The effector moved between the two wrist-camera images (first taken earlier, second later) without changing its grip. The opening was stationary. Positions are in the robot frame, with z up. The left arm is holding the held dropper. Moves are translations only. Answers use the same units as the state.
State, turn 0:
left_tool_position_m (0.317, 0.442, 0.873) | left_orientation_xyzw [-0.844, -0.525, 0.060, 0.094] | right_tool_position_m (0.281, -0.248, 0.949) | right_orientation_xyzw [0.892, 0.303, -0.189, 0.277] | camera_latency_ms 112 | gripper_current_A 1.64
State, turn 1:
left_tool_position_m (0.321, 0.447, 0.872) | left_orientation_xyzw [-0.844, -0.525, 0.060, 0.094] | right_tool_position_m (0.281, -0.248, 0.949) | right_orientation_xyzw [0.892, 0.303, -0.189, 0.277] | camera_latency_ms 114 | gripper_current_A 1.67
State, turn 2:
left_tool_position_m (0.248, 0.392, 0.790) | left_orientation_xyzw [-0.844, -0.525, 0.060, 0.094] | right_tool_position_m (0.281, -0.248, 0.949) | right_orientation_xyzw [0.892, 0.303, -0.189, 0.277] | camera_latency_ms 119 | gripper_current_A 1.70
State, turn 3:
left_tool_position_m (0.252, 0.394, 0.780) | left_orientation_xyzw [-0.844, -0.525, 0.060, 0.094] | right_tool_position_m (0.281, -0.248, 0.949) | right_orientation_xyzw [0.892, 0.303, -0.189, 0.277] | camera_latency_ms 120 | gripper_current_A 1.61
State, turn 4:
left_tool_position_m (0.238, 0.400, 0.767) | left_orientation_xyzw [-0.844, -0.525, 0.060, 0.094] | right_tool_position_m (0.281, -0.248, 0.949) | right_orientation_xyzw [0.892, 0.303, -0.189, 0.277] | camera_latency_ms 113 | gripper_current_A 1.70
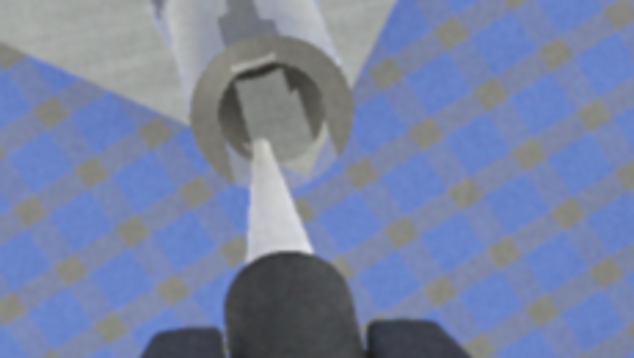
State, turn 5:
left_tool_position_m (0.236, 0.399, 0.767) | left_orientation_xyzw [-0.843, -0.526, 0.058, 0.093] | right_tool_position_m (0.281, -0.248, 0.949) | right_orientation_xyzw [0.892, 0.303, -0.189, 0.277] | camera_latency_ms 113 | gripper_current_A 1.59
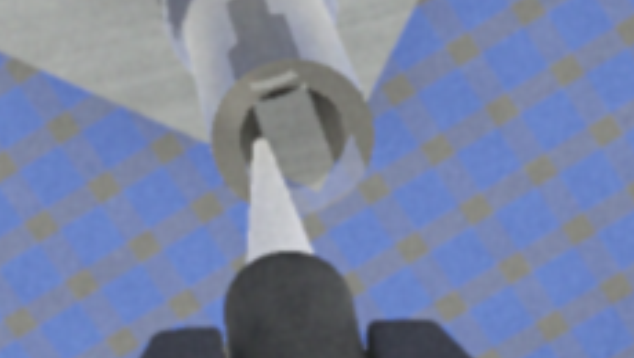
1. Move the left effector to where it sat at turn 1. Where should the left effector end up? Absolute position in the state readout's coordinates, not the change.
(0.321, 0.447, 0.872)
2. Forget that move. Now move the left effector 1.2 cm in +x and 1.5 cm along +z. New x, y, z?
(0.248, 0.399, 0.782)
